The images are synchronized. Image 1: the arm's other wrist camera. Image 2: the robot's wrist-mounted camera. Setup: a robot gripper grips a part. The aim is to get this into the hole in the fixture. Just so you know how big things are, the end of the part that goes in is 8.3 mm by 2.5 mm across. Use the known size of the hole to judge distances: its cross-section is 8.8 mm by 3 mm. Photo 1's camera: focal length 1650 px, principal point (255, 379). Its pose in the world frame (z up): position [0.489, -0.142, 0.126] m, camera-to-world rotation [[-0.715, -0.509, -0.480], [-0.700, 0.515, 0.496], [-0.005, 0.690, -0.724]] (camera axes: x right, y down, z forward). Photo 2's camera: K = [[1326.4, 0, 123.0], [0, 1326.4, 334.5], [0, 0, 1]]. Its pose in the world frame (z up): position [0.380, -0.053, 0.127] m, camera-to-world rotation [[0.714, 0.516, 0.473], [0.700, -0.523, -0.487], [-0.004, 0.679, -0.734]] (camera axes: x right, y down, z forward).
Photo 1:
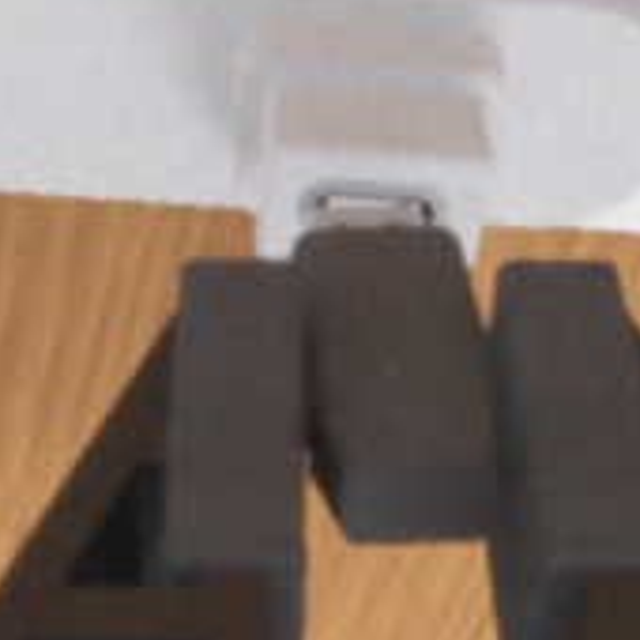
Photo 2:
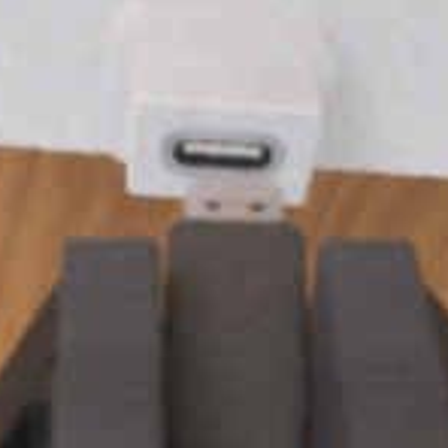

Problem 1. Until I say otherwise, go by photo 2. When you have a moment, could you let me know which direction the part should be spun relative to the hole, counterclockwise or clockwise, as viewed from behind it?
Clockwise
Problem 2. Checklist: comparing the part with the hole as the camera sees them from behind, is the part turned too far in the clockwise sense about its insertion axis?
No
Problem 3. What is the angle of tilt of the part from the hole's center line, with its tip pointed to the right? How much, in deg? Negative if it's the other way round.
+4
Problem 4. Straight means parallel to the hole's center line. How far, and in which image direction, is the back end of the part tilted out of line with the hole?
4° to the left
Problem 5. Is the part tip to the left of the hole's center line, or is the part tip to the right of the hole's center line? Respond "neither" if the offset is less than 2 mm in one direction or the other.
neither
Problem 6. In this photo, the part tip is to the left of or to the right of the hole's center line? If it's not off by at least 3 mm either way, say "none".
none
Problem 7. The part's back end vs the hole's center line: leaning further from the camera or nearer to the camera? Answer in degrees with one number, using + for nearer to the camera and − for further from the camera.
-8
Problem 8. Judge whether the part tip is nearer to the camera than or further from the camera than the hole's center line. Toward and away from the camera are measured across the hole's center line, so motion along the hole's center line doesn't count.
Further
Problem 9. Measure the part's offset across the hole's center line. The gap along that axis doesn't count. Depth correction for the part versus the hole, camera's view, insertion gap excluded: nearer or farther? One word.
nearer
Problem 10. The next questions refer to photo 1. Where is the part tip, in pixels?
(363, 218)
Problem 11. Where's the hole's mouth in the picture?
(373, 211)
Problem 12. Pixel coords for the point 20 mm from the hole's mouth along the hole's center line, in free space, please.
(388, 407)
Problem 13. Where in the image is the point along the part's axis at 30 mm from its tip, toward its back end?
(416, 491)
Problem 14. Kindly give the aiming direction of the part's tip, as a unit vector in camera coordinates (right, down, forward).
[-0.04, -0.58, 0.81]
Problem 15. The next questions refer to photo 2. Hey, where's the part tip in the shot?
(234, 189)
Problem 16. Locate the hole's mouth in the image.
(223, 154)
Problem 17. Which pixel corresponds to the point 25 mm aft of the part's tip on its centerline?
(234, 427)
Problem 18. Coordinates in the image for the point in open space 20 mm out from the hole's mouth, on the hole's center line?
(236, 307)
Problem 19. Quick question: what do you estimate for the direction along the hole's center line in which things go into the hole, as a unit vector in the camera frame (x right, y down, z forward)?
[0.00, -0.68, 0.73]
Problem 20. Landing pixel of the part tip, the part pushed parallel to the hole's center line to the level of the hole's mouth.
(232, 169)
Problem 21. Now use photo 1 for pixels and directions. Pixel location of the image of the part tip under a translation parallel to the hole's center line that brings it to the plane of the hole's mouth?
(362, 193)
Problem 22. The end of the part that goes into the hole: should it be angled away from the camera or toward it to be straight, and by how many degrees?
Toward the camera, 8°
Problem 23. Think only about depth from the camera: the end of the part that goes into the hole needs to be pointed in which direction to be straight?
Toward the camera
